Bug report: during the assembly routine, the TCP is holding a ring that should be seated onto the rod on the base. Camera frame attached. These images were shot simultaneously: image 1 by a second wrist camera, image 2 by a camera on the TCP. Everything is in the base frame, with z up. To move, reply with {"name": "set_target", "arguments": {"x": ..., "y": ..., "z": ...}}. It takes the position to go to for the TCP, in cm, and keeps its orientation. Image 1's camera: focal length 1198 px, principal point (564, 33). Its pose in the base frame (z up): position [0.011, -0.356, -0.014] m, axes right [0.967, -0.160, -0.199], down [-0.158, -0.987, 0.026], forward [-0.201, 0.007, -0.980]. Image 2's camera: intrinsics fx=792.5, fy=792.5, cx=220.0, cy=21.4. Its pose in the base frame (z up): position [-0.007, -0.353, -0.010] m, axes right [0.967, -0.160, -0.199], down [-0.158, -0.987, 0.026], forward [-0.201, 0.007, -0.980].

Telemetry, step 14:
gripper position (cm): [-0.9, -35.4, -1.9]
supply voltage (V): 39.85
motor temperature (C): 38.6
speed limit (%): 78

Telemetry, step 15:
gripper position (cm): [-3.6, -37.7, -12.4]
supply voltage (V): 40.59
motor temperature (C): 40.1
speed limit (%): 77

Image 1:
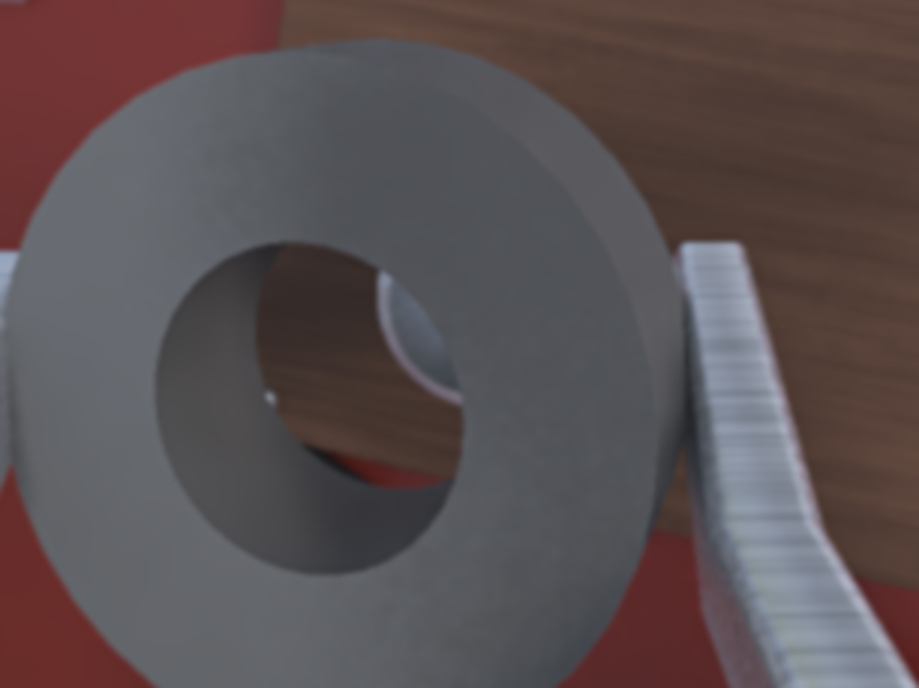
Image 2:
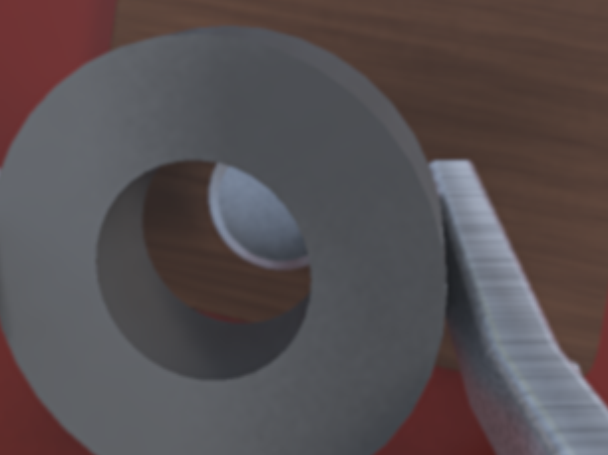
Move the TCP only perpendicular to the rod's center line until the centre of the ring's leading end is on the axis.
{"name": "set_target", "arguments": {"x": -3.1, "y": -37.7, "z": -12.4}}

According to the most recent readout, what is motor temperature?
40.1 C

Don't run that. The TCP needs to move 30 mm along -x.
{"name": "set_target", "arguments": {"x": -6.6, "y": -37.7, "z": -12.4}}
